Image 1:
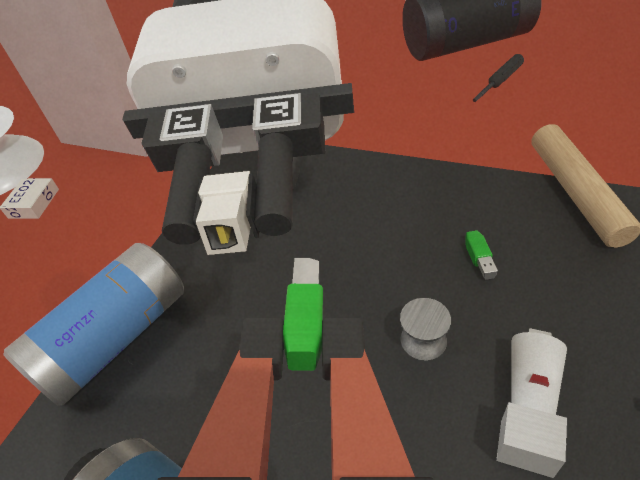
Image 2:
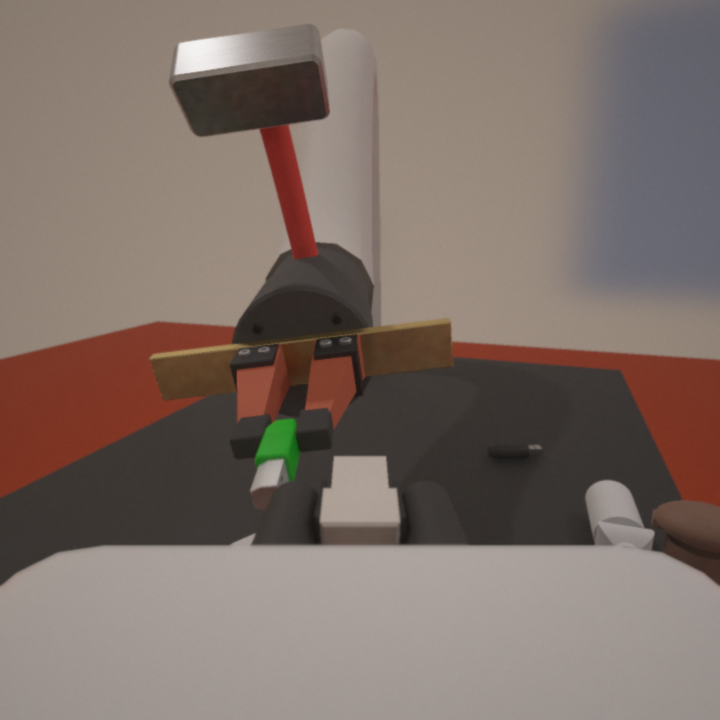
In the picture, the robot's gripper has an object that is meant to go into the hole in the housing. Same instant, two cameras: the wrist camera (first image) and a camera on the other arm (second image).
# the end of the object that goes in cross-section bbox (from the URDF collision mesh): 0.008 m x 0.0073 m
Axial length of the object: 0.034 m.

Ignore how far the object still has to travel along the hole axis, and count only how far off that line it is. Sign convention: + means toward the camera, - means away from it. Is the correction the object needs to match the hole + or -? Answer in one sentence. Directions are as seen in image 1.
The correction is +.
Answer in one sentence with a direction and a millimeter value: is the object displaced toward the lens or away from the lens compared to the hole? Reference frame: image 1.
It is displaced 2.8 mm away from the lens.
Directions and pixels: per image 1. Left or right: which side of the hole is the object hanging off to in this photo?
right
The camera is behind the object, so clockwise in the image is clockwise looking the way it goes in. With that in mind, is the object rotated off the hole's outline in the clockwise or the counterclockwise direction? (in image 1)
It's rotated off in the clockwise direction.
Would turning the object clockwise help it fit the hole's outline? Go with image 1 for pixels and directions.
No.
